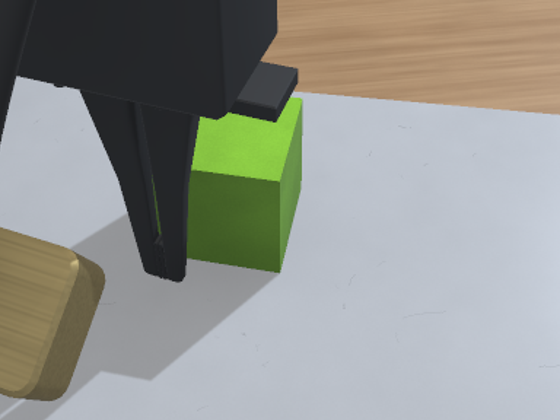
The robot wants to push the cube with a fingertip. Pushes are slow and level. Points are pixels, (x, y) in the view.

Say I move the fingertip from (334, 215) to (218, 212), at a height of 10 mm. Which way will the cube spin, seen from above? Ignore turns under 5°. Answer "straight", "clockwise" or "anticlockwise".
clockwise
